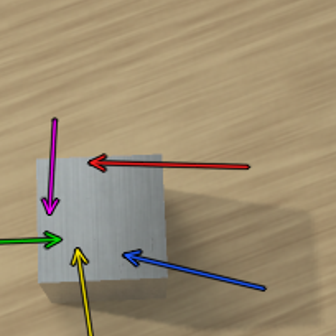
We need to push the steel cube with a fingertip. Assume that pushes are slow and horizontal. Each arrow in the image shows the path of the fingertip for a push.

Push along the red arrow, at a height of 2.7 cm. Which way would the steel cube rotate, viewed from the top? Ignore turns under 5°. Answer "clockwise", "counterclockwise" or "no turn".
counterclockwise
